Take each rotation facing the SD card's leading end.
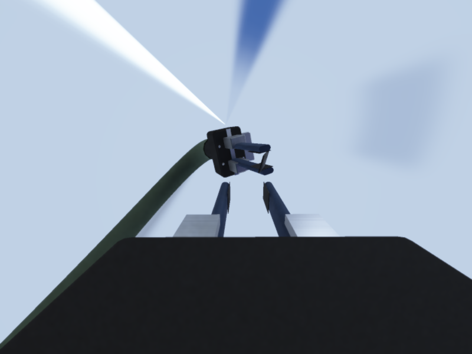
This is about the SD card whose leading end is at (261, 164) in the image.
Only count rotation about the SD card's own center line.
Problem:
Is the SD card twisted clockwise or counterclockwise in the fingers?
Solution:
Clockwise

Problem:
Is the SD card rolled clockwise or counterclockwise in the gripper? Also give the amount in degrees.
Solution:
Clockwise, 25°
